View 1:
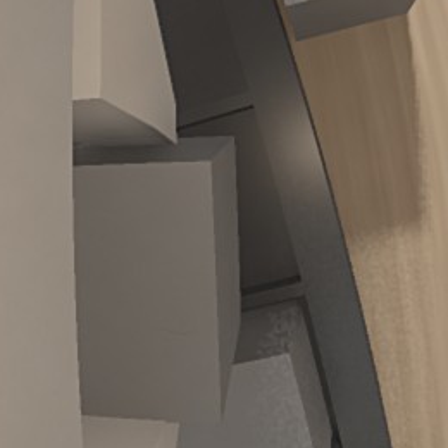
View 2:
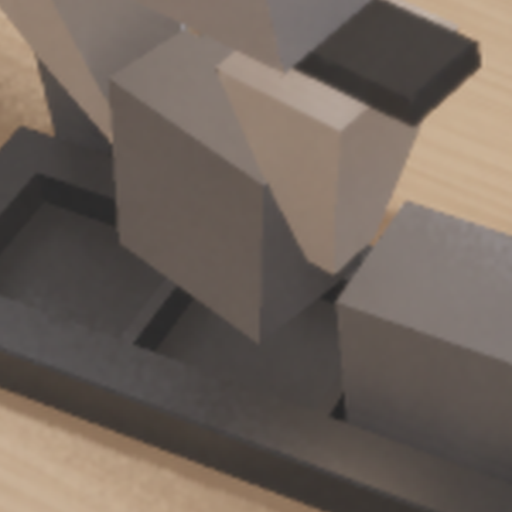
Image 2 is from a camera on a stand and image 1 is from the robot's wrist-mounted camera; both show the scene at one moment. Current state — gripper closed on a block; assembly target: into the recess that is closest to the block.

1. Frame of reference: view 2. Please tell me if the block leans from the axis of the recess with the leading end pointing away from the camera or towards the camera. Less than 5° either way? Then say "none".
none

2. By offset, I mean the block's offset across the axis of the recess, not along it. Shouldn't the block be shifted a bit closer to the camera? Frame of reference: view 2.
No

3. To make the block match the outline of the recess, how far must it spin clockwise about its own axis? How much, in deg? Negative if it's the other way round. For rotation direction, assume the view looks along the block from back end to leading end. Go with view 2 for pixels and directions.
-14

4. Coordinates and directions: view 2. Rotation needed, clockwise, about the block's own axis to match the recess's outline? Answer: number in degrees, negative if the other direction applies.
-14

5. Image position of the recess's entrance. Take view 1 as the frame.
[206, 213]

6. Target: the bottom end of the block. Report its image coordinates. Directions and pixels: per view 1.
[163, 232]

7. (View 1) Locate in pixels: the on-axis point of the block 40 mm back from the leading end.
[113, 295]

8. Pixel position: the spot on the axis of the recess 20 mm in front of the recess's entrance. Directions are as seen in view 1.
[188, 223]

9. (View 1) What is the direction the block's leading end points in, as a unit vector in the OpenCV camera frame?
[0.15, -0.19, 0.97]

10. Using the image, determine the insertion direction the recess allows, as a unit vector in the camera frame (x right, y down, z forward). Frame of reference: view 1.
[0.22, -0.10, 0.97]

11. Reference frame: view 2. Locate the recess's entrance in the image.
[262, 319]

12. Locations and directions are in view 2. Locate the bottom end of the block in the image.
[241, 253]

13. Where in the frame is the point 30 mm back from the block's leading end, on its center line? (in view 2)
[242, 143]

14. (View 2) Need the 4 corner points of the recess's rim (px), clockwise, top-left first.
[215, 234], [391, 295], [314, 411], [132, 344]

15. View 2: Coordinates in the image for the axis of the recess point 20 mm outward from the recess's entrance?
[253, 254]

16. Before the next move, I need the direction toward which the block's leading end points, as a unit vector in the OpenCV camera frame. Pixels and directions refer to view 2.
[-0.12, 0.56, 0.82]

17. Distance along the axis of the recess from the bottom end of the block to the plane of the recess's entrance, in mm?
24.6 mm

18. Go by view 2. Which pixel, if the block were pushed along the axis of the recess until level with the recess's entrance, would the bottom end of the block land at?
[253, 333]

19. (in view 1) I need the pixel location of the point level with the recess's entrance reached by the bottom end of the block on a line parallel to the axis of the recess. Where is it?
[189, 218]

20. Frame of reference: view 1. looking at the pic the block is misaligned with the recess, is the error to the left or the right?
to the left

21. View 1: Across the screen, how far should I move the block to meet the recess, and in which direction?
4.4 mm to the right
